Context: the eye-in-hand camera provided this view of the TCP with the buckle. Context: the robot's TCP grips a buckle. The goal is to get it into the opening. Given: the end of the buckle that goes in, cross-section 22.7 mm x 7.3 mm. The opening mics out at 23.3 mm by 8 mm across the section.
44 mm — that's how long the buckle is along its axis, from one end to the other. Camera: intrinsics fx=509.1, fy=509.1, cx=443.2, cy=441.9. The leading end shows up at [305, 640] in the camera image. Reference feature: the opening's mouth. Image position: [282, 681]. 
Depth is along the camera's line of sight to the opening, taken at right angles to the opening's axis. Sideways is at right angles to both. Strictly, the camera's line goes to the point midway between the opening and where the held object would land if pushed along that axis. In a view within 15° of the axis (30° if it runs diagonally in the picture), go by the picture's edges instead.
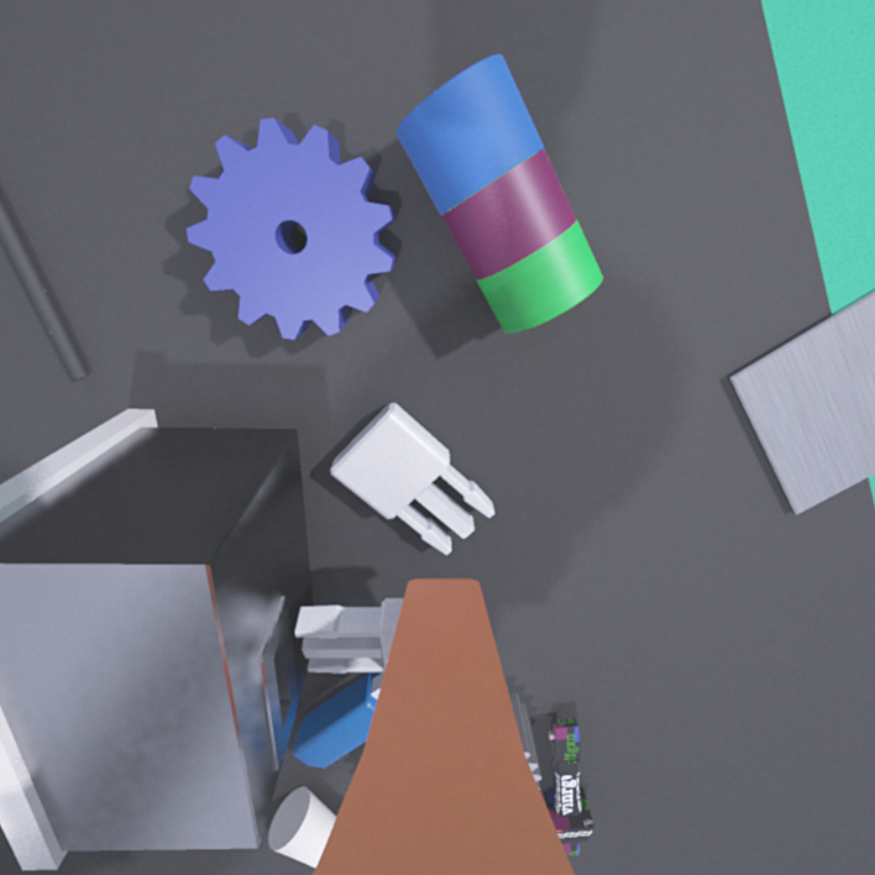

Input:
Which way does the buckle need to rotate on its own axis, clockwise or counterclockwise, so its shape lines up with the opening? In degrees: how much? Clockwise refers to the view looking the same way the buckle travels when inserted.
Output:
Clockwise, 17°

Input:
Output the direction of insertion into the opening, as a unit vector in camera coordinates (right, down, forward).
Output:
[-1.00, -0.01, -0.04]

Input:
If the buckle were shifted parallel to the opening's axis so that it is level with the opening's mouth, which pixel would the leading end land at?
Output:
[293, 640]

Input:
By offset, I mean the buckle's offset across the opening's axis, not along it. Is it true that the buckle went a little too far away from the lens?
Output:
Yes

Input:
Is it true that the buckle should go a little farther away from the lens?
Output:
No

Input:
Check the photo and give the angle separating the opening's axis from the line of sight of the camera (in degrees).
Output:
76°

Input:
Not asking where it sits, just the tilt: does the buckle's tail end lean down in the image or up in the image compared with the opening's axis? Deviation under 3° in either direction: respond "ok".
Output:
ok

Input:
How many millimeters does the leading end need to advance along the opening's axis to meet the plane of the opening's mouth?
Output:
3.0 mm

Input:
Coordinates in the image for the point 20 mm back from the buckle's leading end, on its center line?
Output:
[381, 640]

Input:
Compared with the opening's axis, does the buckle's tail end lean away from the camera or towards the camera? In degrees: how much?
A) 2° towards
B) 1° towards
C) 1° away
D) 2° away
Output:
A

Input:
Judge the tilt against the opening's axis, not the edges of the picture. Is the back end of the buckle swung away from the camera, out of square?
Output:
No

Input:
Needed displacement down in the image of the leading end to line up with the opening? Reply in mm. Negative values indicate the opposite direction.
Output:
9.6

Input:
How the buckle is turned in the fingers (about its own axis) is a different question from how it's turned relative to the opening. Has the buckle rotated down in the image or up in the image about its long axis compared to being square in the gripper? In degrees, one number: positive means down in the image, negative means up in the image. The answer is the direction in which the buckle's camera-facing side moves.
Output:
16

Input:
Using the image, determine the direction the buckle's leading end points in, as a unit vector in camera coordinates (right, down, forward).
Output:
[-1.00, 0.00, 0.00]
